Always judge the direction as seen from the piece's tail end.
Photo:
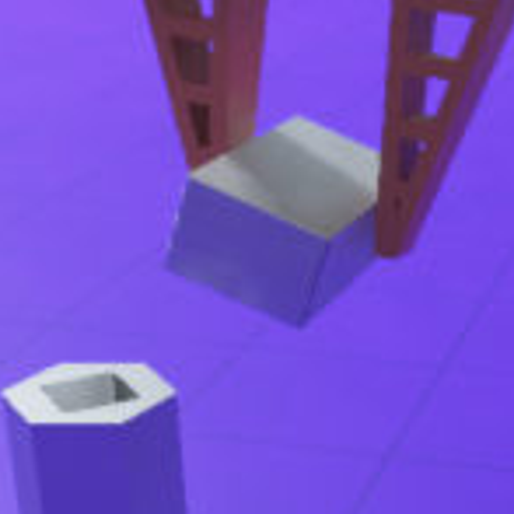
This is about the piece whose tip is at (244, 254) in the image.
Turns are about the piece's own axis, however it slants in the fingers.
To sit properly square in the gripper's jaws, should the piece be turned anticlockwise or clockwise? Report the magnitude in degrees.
15 degrees clockwise
